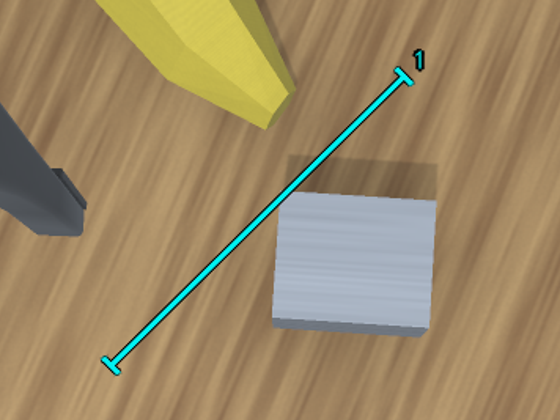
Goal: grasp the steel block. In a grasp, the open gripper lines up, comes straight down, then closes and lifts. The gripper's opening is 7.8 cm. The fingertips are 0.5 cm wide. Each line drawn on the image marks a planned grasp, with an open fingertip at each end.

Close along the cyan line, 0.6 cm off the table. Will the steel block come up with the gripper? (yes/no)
no
